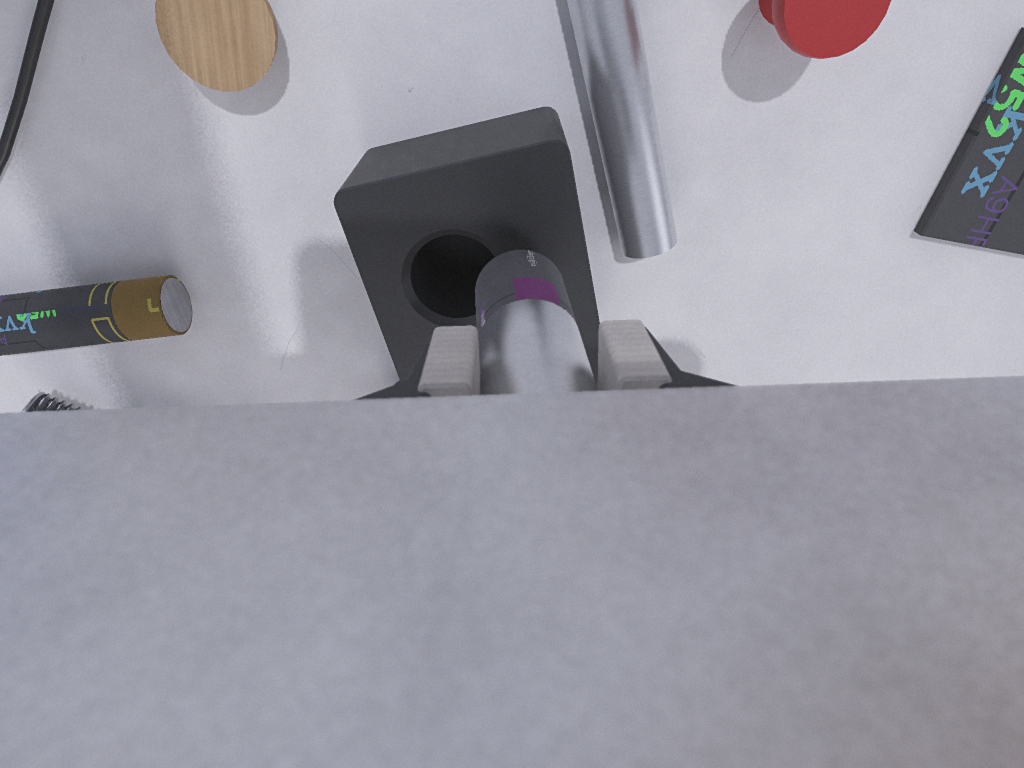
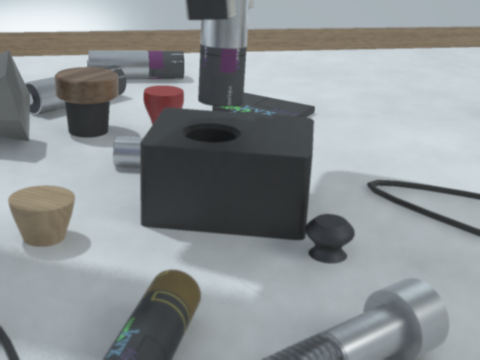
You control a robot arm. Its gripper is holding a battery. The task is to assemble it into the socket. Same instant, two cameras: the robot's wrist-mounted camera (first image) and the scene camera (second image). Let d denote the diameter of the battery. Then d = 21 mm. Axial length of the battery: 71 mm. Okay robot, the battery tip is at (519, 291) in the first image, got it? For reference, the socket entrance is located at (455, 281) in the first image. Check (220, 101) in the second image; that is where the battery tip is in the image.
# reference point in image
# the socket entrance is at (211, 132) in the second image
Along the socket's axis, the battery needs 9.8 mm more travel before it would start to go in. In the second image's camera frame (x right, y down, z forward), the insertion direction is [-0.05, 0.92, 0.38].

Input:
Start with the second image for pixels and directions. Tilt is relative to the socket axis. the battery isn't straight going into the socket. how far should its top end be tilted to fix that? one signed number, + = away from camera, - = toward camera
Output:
-3°
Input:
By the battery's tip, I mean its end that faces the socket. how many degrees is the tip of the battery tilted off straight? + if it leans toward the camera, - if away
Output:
+3°
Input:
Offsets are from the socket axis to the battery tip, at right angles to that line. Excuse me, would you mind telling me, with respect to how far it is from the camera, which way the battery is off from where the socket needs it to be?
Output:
Too far from the camera
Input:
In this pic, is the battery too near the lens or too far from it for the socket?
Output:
Too far
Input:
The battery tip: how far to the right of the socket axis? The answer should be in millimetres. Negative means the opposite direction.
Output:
3.7
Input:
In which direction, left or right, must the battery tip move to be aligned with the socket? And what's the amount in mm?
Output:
Left, 3.7 mm
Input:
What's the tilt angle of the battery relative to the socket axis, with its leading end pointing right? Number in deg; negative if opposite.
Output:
-1
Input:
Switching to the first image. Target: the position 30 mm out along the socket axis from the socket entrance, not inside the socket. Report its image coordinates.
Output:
(445, 339)
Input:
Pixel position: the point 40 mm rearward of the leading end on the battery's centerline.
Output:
(535, 381)
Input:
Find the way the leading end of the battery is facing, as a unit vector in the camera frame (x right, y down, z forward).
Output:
[-0.06, -0.54, 0.84]
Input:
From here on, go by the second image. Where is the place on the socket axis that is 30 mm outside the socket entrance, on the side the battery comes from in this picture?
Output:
(213, 66)
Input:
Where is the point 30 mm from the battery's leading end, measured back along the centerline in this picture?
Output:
(224, 36)
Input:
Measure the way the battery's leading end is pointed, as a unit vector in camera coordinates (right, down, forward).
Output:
[-0.06, 0.94, 0.32]
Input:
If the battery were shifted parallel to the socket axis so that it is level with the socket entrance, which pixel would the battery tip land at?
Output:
(219, 122)
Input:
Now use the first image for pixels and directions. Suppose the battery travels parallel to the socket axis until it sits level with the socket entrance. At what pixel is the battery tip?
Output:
(518, 274)
